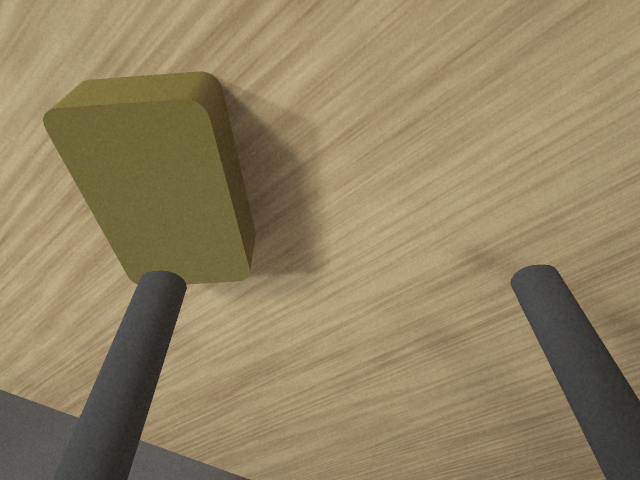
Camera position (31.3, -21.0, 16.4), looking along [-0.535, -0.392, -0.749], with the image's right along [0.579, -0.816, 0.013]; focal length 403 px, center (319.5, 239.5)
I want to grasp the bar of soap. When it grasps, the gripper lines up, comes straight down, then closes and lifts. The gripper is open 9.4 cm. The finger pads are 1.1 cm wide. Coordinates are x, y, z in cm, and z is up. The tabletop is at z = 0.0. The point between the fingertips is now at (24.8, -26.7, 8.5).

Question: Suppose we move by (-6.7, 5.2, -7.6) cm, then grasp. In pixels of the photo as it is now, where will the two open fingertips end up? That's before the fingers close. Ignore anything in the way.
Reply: (63, 199) and (263, 196)

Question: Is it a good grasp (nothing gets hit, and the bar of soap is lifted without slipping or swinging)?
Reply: Yes.
